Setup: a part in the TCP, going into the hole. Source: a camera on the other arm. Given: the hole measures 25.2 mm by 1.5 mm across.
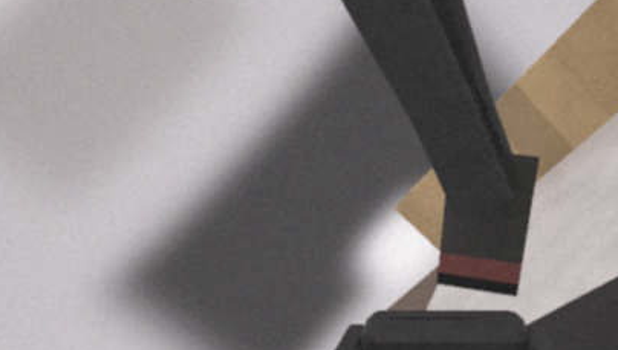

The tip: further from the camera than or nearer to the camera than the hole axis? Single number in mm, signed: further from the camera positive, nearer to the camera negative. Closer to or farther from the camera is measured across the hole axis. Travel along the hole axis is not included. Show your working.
Tip at (476, 289), hole at (433, 317)
Gap along the axis ≈ 2.7 mm
Pushed straight in, it lands at (476, 298)
Its miss has a component of 20.0 px further from the camera
Scale that way ≈ 1.46 px/mm
Offset = 20.0 / 1.46 = 13.7 mm
Final answer: +13.7

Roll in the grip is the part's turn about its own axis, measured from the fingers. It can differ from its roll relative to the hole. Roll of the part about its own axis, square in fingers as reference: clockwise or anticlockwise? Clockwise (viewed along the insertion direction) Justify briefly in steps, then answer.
Across its tip, its midline runs from (437, 283) to (517, 296)
Square in the fingers, that would run from (440, 280) to (515, 299)
So it's rolled about 14° anticlockwise
Final answer: anticlockwise

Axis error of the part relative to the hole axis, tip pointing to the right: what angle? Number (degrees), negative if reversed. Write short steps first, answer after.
Tip at (476, 289)
20 mm back along its center line: (484, 225)
If it were straight, that would be at (478, 225)
The difference has a component of 6.2 px to the right
At about 3.49 px/mm, that's 6.2 / 3.49 = 1.8 mm
Its rear end leans asin(1.8 / 20) = 5° that way, so its tip points to the left
Final answer: -5

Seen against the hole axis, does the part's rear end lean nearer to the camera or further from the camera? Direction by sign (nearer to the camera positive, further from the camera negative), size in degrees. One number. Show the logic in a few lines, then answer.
If it were straight, the part would be seen about 67° from end-on
It's seen about 70° from end-on
Its rear end leans 70 - 67 = 3° further from the camera, so its tip points nearer to the camera
Final answer: -3

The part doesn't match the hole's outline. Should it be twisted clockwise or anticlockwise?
anticlockwise

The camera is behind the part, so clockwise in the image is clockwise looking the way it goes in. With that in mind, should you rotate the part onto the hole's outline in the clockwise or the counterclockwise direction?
Rotate it in the counterclockwise direction.

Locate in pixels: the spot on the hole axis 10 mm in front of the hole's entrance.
(432, 284)
